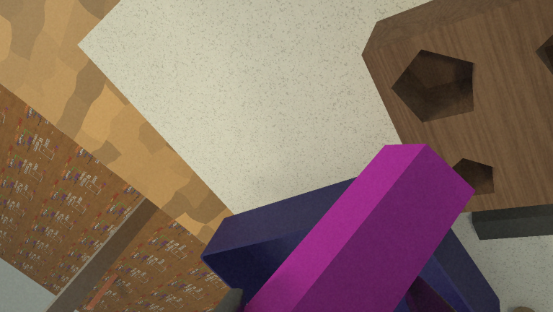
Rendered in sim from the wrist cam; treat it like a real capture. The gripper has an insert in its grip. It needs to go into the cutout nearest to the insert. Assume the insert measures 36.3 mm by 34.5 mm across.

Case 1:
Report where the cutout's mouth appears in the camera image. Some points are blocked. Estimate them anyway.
(436, 88)

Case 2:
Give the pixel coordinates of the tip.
(427, 175)

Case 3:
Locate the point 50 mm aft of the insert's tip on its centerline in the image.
(343, 284)

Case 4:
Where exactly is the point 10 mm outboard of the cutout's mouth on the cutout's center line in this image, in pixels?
(435, 99)

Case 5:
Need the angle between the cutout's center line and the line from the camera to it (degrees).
29.8 degrees

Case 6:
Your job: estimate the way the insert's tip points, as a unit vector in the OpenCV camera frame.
[0.66, -0.64, 0.39]

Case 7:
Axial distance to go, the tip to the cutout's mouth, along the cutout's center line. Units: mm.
48 mm

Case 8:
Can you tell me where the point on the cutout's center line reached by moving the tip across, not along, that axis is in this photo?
(429, 154)

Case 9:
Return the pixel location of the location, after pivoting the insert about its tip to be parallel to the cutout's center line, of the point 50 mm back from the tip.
(414, 299)

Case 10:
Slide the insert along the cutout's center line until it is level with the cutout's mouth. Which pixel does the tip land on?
(433, 106)

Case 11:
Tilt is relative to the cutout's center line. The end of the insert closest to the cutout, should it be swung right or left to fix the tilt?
It should be swung left.

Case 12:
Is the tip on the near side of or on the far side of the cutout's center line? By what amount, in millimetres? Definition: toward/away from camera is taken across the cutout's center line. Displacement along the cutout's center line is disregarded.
Far side, 10 mm

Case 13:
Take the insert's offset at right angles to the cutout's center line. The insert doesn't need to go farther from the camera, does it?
No, it doesn't.

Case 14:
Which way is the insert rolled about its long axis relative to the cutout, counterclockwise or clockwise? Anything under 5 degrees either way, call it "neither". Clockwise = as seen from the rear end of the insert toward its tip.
Clockwise

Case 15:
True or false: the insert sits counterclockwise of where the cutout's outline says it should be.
False.

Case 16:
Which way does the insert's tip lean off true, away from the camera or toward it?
Toward

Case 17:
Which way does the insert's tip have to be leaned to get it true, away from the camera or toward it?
Away

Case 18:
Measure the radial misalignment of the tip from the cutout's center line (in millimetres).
10 mm
